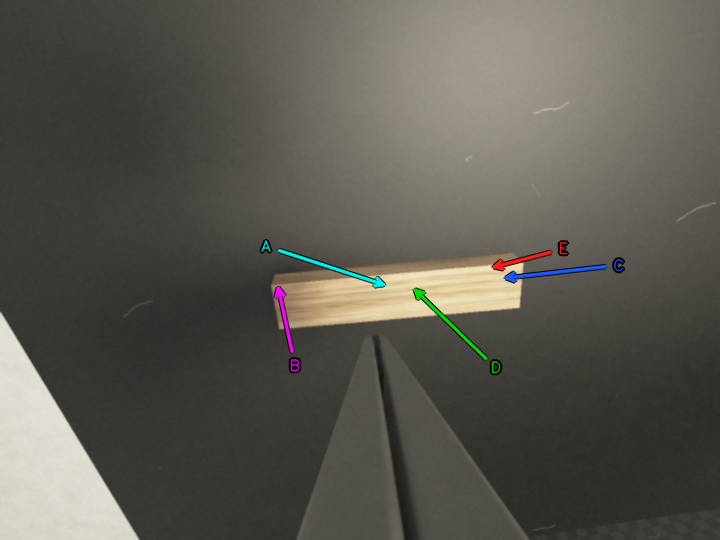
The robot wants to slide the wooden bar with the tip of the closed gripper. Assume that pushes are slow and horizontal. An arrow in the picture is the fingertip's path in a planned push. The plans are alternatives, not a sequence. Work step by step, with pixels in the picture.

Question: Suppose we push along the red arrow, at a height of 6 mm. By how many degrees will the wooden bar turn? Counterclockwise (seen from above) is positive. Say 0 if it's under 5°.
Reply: Center of mass: [396, 291]
Path: [550, 252] to [494, 266]
Looking along the push, its line passes 1 mm left of the center of mass.
That leaves almost no lever to turn it.
Answer: 0

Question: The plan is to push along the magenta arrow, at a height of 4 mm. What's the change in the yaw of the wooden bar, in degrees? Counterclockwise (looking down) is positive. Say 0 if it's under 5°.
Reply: Center of mass: [396, 291]
Path: [292, 351] to [278, 288]
Looking along the push, its line passes 63 mm left of the center of mass.
Pushing on the left turns it clockwise.
Answer: -19
